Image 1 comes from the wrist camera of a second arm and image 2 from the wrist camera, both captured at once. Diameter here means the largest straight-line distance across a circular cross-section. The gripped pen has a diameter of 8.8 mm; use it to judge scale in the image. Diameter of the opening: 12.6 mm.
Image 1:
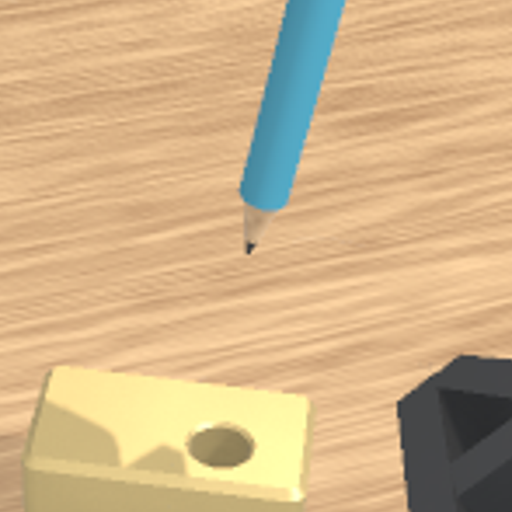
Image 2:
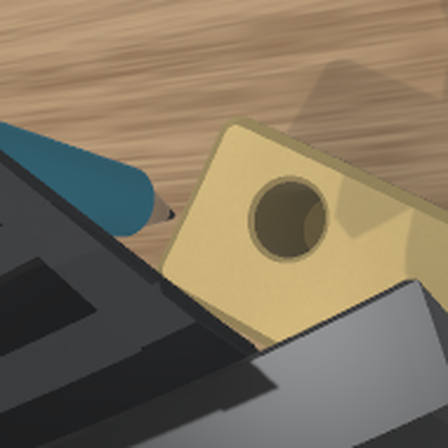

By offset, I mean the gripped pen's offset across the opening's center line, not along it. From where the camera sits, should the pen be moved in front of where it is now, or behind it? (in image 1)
in front
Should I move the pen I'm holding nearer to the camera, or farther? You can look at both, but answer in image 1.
I should move it nearer.
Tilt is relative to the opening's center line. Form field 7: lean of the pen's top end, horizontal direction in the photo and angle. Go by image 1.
Right, 8°
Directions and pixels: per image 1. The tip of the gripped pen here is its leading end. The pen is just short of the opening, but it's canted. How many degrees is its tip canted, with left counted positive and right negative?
+8°
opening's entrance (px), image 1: (220, 444)
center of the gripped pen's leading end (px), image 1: (247, 252)
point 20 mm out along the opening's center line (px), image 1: (228, 365)
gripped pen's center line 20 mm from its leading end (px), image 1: (274, 154)
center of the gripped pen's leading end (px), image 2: (172, 215)
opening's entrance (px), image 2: (287, 219)
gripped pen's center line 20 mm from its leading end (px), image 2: (87, 191)
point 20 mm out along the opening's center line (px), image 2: (248, 211)
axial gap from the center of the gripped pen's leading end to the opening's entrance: 43 mm
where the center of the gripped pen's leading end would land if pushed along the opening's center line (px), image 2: (272, 233)
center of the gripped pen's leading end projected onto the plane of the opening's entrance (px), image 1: (228, 435)
